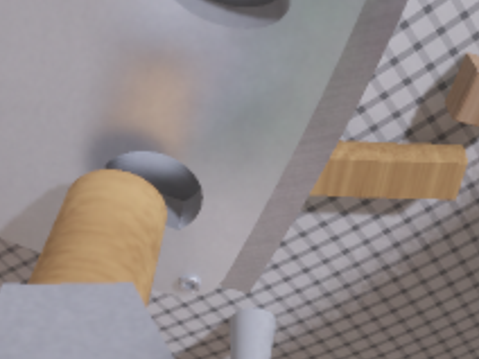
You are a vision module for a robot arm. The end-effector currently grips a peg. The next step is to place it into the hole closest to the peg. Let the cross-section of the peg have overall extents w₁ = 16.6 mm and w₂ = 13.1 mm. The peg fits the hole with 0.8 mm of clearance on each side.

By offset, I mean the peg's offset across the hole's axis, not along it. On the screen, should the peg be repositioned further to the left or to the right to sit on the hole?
It should be repositioned further to the right.
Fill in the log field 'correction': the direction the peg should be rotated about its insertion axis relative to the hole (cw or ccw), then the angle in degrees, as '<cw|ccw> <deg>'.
cw 13
